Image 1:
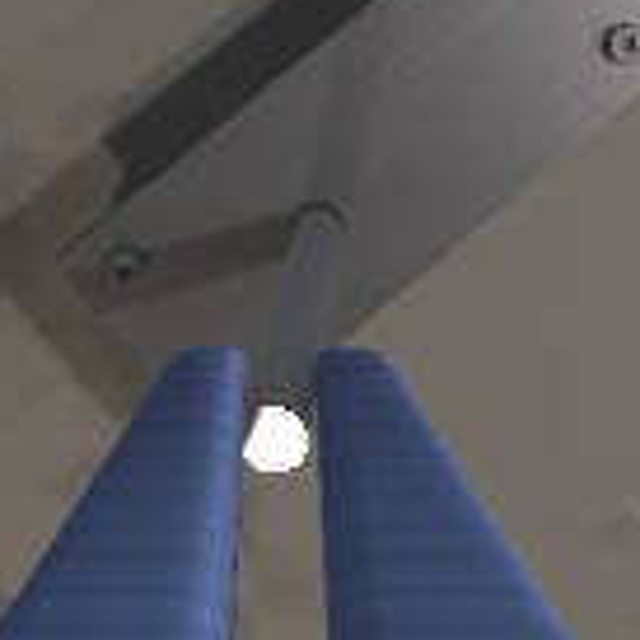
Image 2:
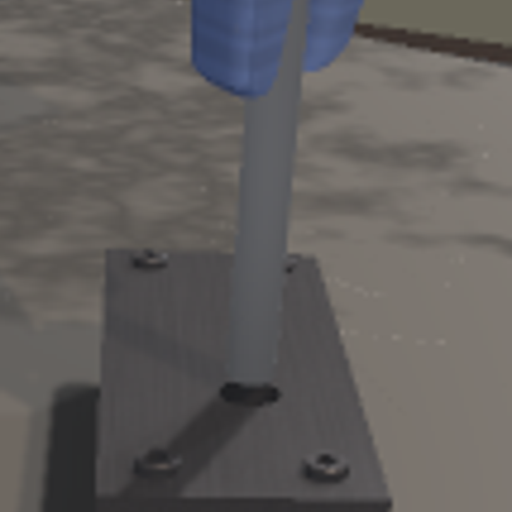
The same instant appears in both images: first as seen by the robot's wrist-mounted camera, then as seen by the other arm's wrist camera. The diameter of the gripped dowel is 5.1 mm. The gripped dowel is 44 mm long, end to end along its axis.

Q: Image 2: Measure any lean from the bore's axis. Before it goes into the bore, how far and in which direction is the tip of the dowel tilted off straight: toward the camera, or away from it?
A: 15° away from the camera

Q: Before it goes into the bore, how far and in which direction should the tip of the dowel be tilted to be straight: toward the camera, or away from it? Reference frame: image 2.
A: 15° toward the camera
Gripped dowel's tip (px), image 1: (319, 233)
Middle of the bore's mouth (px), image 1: (315, 230)
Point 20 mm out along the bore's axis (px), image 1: (341, 270)
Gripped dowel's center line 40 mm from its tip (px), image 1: (279, 412)
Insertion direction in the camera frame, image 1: [-0.10, 0.01, 1.00]
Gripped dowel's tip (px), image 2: (250, 370)
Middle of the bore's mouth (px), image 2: (249, 393)
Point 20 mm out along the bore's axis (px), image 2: (260, 209)
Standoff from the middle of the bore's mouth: 2 mm
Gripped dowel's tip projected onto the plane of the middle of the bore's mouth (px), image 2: (249, 392)
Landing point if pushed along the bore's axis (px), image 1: (316, 229)
